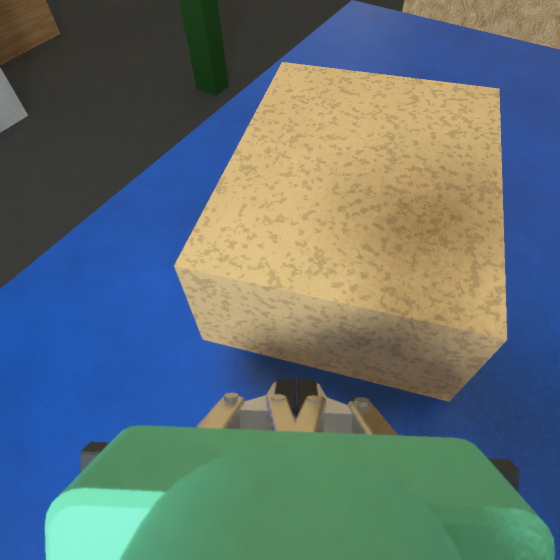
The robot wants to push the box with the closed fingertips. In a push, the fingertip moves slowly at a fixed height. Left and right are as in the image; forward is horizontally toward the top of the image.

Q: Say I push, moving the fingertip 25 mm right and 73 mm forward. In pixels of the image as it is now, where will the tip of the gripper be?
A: (344, 250)

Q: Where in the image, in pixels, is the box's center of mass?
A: (355, 210)

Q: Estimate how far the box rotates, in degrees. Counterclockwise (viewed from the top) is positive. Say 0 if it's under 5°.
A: 0

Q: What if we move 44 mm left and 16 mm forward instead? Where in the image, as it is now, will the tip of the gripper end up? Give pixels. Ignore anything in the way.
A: (187, 361)

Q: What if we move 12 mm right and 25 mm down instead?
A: (322, 419)

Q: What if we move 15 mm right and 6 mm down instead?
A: (334, 405)
